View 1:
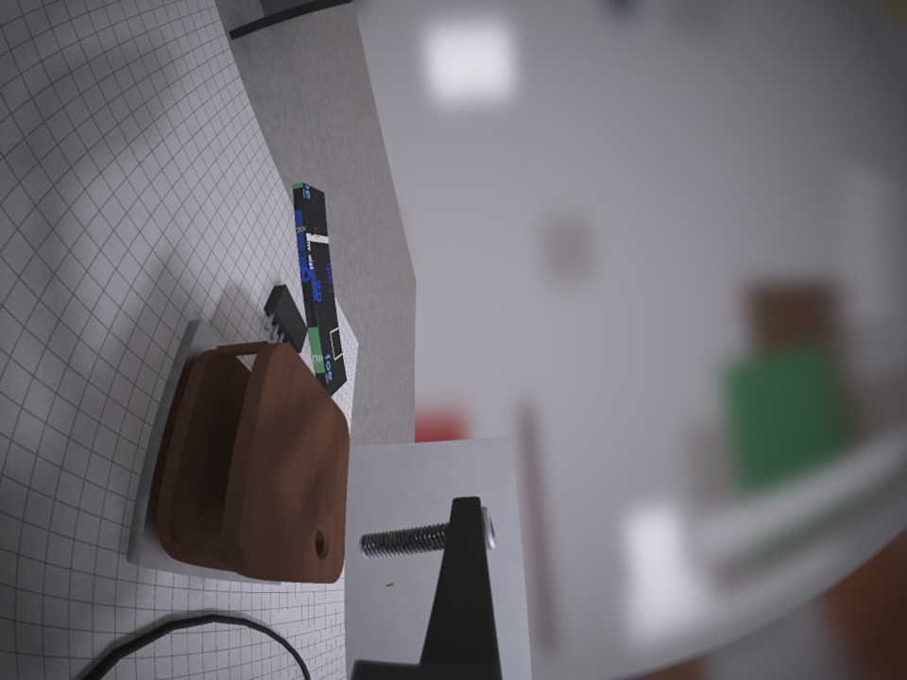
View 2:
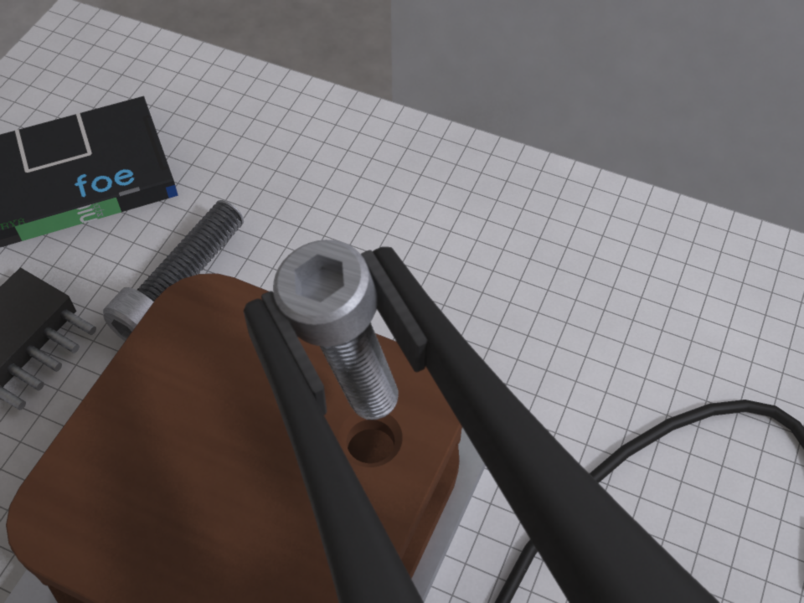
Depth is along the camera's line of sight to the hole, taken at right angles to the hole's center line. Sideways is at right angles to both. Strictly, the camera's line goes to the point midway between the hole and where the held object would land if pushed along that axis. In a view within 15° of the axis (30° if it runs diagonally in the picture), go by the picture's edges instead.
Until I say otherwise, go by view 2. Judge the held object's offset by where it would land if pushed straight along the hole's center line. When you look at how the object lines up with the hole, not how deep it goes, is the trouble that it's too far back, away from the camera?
Yes

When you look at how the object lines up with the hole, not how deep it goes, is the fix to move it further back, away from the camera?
No

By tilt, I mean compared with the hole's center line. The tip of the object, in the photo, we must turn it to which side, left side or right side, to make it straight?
left

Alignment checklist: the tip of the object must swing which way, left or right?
left

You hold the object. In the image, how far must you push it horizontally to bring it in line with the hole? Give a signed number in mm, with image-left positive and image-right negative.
+1.5 mm

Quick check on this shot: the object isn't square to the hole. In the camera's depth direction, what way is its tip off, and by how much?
Away from the camera, 4°
